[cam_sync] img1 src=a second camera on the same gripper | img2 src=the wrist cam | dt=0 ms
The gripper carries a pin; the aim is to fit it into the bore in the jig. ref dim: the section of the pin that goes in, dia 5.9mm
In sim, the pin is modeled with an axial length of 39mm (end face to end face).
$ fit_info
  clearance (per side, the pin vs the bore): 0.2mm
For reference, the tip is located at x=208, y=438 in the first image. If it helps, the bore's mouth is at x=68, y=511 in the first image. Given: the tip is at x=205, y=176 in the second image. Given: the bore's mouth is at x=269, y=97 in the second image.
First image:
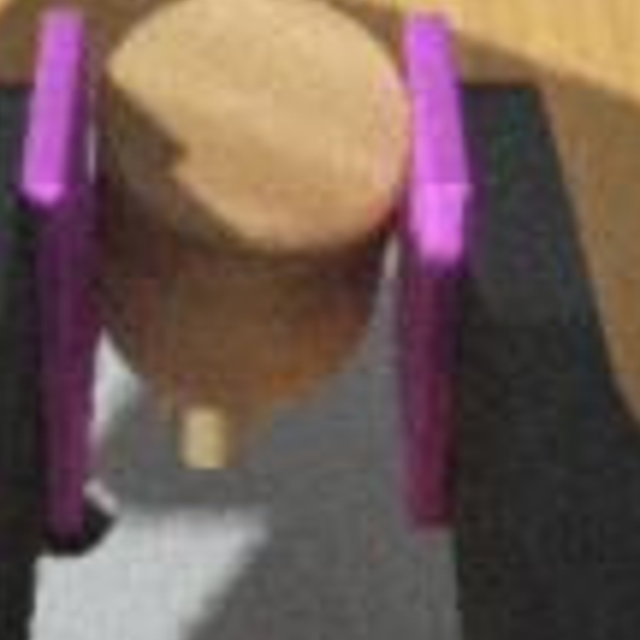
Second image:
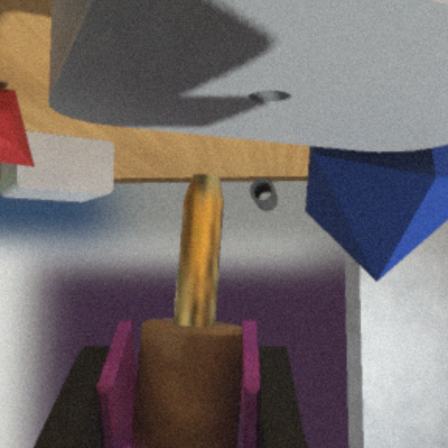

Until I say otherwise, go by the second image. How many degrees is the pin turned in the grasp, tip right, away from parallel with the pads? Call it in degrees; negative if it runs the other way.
4
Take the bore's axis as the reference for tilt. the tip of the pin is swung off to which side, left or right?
right
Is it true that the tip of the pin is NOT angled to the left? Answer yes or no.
yes
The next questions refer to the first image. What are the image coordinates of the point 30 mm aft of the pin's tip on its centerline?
x=244, y=210
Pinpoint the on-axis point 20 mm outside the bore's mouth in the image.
x=44, y=390
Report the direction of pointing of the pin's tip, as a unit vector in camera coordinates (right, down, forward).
[-0.07, 0.51, 0.86]
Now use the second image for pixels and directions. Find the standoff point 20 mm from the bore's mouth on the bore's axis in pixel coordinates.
x=270, y=231
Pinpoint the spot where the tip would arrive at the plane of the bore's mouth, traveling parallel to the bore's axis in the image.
x=206, y=97
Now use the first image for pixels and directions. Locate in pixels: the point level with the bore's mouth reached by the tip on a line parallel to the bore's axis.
x=211, y=506
